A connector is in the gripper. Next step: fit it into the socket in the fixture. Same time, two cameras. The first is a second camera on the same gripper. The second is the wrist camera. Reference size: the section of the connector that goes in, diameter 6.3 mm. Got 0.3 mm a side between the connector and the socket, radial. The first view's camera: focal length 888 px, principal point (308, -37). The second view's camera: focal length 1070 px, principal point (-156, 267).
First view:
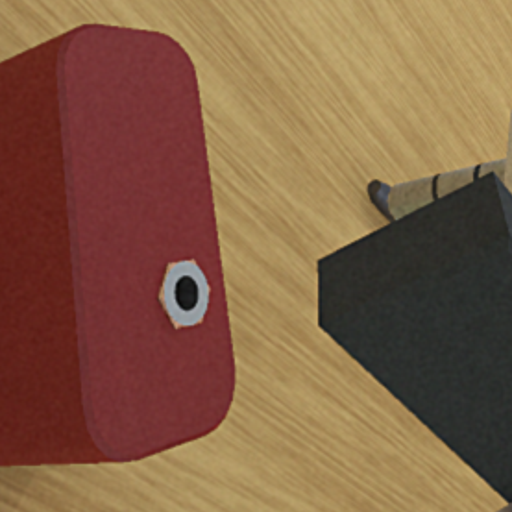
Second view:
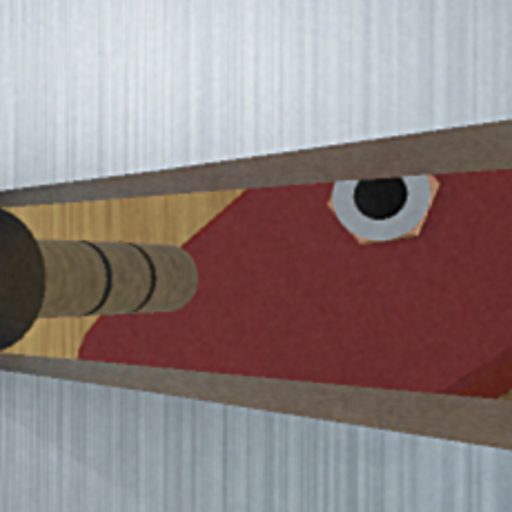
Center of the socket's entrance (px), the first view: (186, 293)
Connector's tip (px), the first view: (395, 205)
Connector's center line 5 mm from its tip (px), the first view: (421, 199)
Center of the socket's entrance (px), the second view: (380, 194)
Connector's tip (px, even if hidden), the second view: (170, 277)
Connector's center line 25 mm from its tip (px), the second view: (20, 279)
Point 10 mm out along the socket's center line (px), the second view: (354, 189)
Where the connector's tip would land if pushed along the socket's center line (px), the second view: (376, 280)
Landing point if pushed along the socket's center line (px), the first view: (150, 258)
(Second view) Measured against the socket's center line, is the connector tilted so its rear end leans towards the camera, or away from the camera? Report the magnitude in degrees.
0°
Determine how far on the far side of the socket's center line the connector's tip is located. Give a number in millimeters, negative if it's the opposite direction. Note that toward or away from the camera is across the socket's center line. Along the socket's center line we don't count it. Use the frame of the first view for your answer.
-8
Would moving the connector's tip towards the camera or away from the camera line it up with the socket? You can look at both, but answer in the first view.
Away
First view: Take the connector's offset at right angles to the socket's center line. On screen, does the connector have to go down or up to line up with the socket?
Down
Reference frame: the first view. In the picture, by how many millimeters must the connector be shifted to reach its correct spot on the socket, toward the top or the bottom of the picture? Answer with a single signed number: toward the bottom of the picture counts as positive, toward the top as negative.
+8 mm
